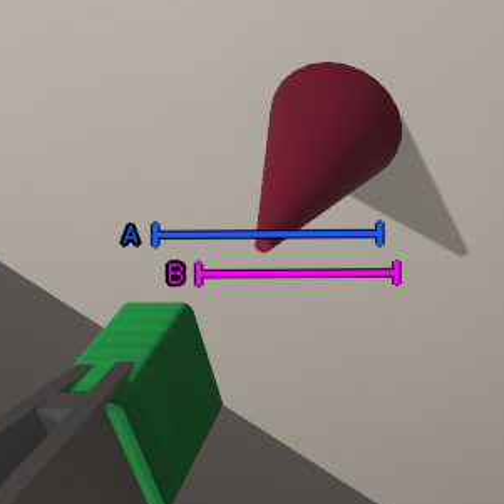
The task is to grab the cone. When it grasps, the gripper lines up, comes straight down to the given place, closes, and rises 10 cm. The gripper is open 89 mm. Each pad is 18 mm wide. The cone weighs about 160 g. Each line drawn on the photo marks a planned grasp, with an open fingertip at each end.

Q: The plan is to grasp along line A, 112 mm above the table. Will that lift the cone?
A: Yes.
